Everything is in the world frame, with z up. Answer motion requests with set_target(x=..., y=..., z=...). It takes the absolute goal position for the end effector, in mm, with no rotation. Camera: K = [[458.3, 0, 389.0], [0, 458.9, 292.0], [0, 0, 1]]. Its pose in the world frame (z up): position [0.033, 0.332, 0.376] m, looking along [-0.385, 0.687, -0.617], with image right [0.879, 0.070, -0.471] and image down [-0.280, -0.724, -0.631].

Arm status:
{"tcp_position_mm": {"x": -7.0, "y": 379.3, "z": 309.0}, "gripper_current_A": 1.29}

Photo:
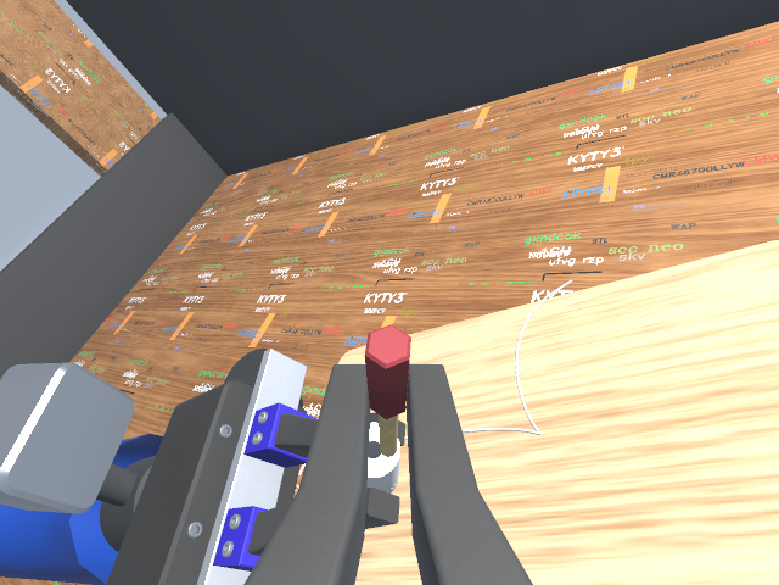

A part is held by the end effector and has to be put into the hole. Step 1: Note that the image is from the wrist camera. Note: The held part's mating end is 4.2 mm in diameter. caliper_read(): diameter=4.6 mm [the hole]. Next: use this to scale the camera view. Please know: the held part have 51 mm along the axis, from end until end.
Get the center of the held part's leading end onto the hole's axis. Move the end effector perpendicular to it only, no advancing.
set_target(x=-10.5, y=381.0, z=311.2)
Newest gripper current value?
1.29 A
